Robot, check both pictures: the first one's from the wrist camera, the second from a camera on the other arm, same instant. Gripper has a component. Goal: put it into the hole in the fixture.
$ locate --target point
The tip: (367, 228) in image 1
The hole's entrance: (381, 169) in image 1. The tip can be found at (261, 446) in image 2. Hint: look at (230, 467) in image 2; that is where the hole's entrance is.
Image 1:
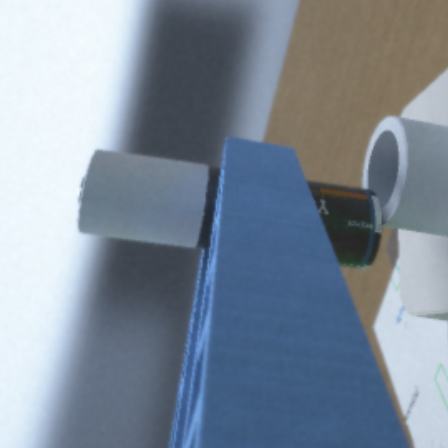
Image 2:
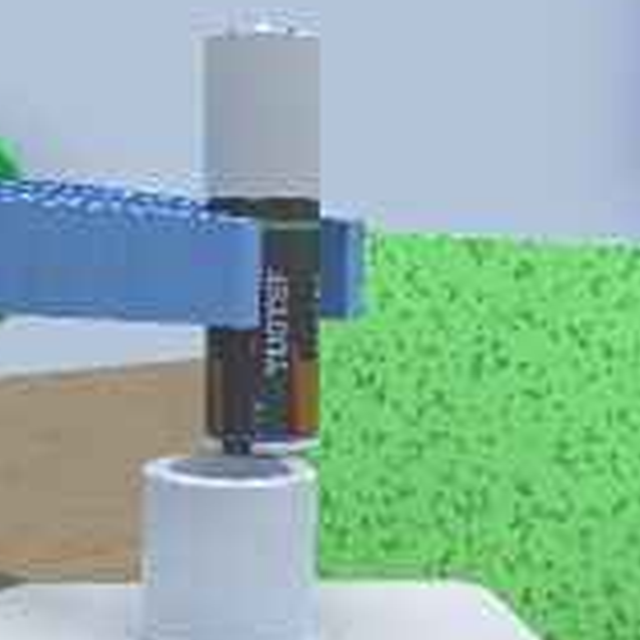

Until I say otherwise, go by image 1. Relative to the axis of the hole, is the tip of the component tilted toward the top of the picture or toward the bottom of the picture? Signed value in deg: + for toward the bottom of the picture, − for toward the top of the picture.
-1.4
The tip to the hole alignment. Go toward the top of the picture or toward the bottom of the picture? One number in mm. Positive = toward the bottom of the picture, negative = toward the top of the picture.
-14.2
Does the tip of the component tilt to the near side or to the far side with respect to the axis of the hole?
far side
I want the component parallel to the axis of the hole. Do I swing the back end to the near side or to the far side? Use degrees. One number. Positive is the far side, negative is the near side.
1.6
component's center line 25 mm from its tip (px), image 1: (264, 214)
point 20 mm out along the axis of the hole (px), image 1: (300, 154)
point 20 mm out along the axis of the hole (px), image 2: (233, 336)
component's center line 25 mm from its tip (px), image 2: (261, 290)
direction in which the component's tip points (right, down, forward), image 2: [0.00, 1.00, 0.08]
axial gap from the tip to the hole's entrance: 1.0 mm
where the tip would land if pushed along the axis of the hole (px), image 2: (261, 452)
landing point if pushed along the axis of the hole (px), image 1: (371, 229)
